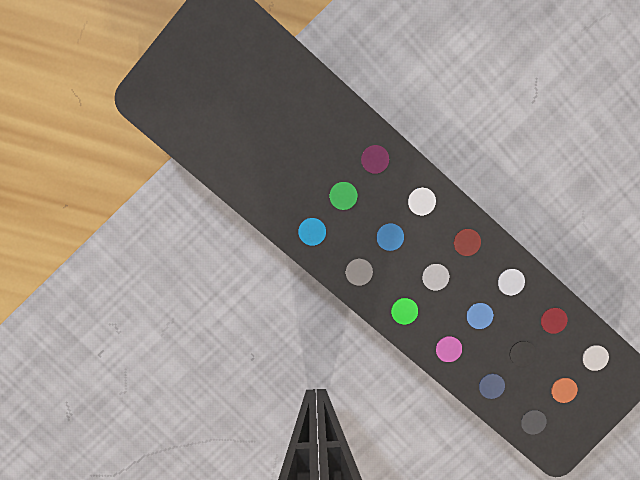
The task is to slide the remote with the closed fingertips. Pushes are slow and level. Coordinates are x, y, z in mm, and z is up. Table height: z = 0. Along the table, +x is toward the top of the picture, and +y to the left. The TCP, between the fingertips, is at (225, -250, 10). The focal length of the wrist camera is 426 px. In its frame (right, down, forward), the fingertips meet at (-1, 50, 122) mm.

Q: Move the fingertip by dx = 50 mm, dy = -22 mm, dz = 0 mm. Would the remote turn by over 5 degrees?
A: No
